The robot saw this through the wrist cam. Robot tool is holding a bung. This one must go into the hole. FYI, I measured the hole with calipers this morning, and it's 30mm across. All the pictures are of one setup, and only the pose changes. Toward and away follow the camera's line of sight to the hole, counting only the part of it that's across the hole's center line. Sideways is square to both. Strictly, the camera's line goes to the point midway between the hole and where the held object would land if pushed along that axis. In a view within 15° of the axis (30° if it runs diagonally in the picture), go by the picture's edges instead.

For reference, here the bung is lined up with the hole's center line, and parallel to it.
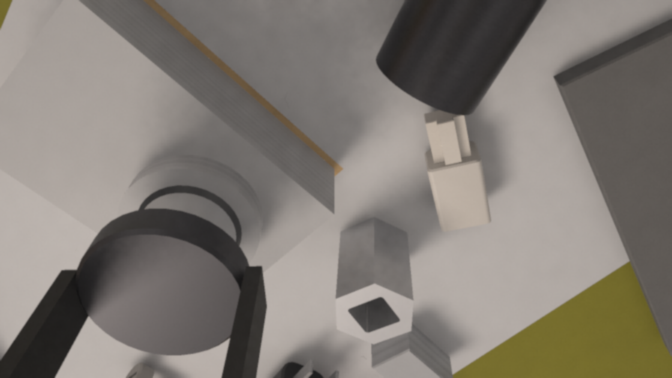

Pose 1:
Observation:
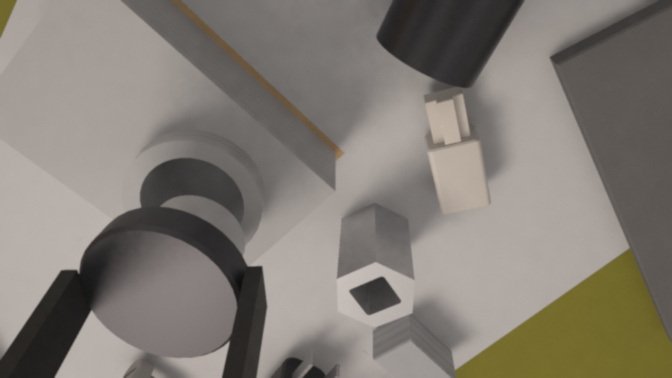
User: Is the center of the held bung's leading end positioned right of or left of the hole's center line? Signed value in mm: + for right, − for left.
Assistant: +5.3
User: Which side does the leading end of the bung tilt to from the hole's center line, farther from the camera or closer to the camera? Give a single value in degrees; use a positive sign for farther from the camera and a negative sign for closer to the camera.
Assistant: -3
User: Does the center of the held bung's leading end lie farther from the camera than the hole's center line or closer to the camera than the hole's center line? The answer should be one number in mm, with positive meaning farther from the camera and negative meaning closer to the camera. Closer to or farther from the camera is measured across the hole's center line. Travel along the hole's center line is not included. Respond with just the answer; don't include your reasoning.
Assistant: +4.9
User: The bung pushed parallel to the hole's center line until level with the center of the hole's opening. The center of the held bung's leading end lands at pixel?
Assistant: (203,224)

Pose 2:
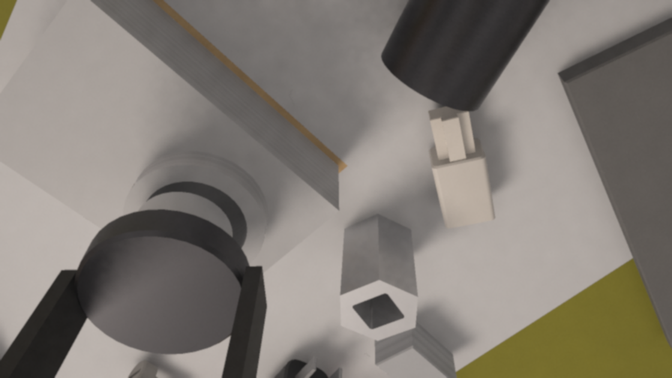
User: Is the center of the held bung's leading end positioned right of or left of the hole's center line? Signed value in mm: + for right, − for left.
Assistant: -2.2
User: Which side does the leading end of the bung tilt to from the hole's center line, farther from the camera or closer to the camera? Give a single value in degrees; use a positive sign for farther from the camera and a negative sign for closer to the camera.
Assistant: 0
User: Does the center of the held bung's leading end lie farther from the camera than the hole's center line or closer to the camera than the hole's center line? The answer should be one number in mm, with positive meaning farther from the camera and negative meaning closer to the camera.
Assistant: +1.2
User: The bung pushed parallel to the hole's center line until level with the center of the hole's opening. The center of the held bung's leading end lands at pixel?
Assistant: (186,226)

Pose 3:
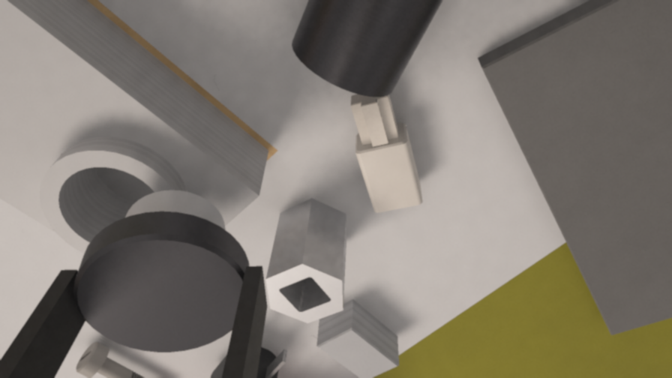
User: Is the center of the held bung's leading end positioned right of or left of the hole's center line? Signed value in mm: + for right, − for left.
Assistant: +17.6
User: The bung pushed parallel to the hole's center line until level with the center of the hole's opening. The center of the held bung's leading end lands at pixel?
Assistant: (181,216)

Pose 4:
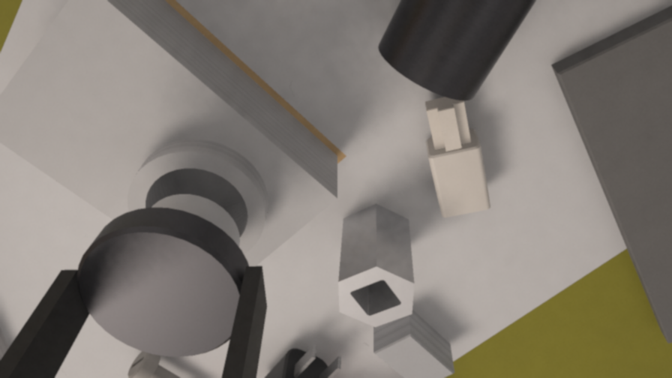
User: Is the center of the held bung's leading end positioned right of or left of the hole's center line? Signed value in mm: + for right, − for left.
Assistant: +1.2
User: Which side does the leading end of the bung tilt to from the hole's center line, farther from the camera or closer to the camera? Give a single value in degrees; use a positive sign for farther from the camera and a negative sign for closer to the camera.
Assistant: 0
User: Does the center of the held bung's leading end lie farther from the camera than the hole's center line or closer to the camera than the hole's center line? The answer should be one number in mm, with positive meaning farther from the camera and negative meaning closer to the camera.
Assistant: +1.9
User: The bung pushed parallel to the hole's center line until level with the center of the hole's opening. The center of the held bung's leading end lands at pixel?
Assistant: (198,218)

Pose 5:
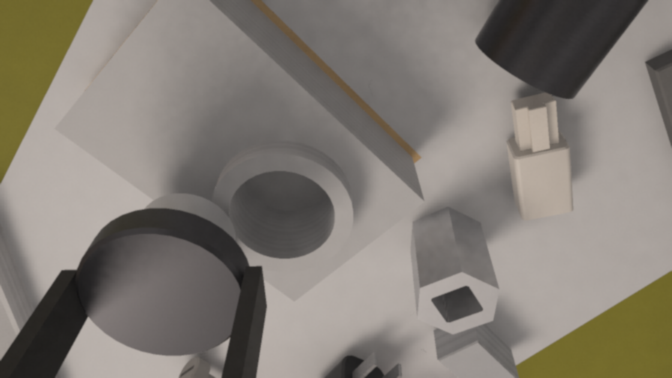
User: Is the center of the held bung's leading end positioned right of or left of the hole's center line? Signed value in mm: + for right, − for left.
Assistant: -24.3
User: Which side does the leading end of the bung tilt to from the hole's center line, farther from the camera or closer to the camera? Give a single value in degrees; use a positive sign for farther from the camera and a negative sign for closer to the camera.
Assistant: 0
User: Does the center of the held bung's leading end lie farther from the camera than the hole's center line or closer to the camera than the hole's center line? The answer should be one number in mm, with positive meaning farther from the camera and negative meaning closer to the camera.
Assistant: +12.5
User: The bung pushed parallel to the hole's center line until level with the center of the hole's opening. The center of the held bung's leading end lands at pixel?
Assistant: (188,230)
